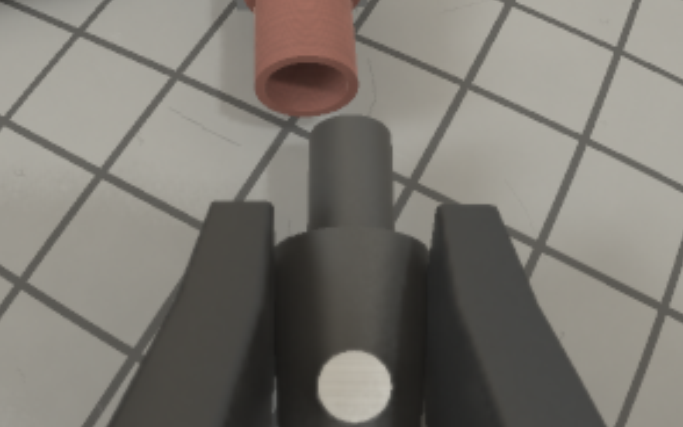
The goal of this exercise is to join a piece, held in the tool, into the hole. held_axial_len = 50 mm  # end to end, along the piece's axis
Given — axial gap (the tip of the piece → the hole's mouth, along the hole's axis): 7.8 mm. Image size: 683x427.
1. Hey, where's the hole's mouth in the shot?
[306, 87]
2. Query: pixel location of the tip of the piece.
[350, 134]
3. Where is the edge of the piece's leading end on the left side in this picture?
[311, 135]
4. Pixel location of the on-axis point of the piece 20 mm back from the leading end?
[350, 273]
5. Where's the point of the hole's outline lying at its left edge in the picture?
[264, 90]
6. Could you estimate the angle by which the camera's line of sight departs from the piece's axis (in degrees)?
60
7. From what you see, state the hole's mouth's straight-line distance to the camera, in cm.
11.1 cm
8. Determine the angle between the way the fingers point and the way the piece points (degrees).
27
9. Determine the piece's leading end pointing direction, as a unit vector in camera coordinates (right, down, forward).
[0.04, -0.91, 0.41]
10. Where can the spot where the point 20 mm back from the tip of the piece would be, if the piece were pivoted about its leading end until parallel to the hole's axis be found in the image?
[358, 270]
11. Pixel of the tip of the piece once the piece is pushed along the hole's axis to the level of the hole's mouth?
[347, 88]
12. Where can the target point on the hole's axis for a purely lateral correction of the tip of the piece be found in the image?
[308, 134]
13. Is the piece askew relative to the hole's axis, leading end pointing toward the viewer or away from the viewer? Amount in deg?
3° toward
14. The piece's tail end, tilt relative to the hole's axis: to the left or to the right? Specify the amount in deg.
3° left
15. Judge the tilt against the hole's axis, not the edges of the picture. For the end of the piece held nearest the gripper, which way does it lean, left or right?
left
